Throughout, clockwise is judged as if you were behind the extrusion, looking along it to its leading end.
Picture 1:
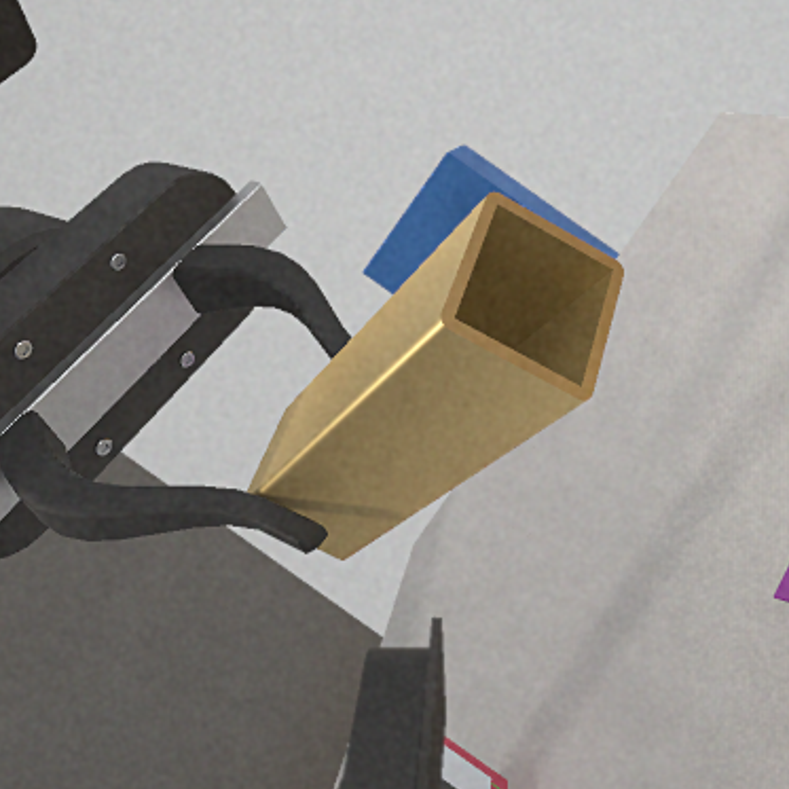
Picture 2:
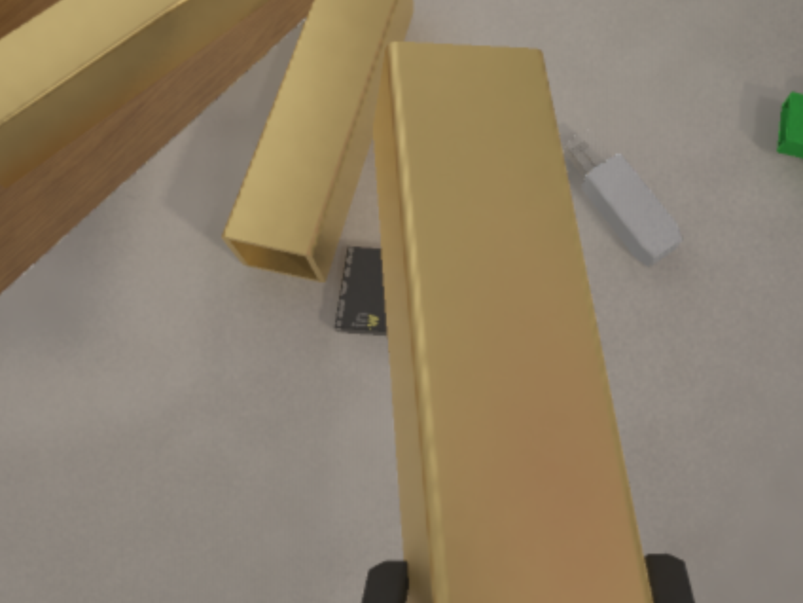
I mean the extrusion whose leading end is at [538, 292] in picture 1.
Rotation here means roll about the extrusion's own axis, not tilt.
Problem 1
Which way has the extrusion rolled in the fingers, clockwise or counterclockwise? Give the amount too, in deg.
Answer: clockwise, 15°
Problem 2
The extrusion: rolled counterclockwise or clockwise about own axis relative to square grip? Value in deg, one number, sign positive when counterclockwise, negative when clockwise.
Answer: -15
